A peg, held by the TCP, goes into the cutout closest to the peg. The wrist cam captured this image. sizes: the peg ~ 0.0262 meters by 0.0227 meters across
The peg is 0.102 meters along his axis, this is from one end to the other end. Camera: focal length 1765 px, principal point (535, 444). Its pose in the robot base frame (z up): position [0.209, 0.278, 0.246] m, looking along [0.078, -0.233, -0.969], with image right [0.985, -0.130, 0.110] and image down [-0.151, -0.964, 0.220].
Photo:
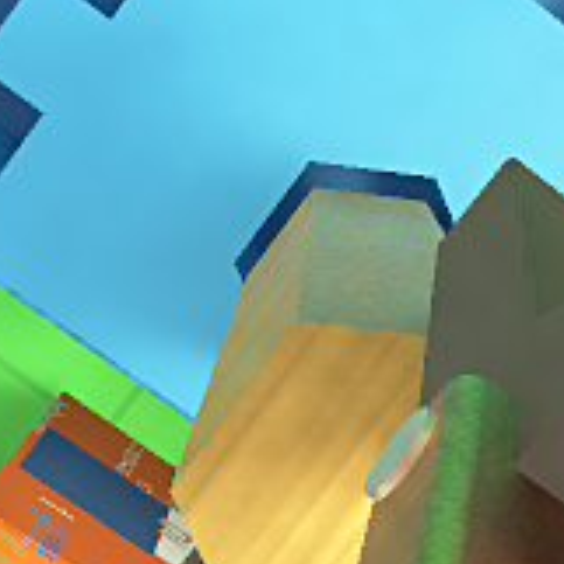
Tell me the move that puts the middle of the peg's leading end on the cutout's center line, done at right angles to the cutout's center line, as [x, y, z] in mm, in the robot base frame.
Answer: [0.4, 1.2, 0.0]
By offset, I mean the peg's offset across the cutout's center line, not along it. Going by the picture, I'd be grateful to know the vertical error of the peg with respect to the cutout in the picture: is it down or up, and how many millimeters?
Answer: Down, 1.3 mm
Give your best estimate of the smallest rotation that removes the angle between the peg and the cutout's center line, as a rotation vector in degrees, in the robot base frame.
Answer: [0, 0, 0]
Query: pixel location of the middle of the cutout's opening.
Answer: (360, 277)
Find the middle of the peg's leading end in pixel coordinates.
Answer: (358, 290)
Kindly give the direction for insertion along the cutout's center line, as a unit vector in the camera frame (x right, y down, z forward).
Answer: [-0.11, -0.22, 0.97]
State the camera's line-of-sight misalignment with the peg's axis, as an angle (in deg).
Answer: 8
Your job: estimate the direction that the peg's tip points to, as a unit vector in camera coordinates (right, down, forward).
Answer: [-0.11, -0.22, 0.97]
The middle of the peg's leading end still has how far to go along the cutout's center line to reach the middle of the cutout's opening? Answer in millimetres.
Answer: Hard to tell from nearly end-on: probably 0 to 21 mm. A side view would help.
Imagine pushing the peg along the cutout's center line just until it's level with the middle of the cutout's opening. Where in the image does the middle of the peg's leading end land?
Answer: (358, 288)
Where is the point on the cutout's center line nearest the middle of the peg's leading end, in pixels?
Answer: (360, 279)
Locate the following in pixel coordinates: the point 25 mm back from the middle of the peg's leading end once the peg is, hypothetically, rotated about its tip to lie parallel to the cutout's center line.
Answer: (361, 322)
